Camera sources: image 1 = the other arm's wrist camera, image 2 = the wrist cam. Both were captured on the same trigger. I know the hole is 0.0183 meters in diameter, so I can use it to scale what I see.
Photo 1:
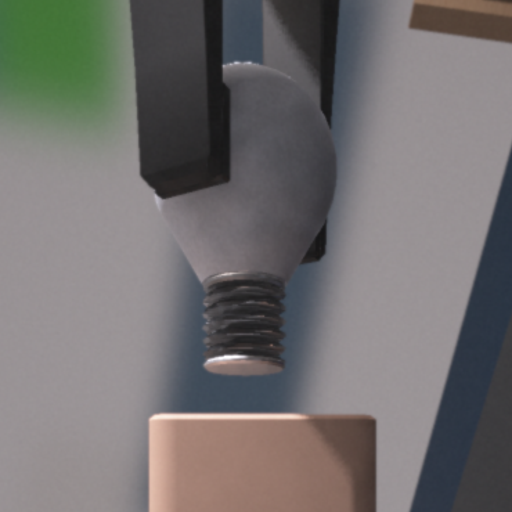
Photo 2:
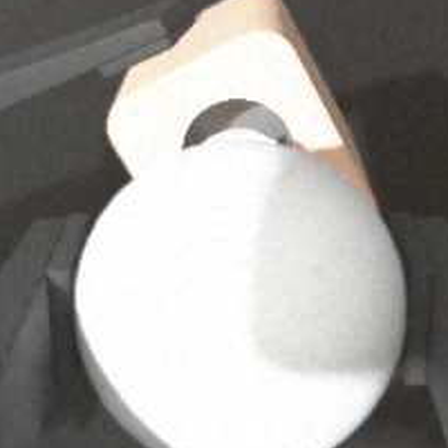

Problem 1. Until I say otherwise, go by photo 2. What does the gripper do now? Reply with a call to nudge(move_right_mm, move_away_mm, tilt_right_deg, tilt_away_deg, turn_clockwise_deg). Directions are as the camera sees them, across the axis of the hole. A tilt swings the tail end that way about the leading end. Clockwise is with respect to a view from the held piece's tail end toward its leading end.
nudge(-0.4, -0.5, 0, 0, 0)
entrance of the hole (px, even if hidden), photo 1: (241, 421)
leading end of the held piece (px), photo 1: (244, 369)
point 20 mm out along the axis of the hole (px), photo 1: (241, 321)
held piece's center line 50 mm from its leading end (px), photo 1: (244, 117)
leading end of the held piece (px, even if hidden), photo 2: (240, 179)
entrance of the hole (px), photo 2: (237, 152)
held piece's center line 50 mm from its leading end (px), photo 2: (240, 358)
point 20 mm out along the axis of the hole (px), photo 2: (237, 200)
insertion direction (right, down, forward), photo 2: [-0.01, -0.32, 0.95]
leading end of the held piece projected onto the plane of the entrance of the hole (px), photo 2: (240, 155)
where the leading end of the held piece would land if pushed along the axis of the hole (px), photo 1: (244, 421)
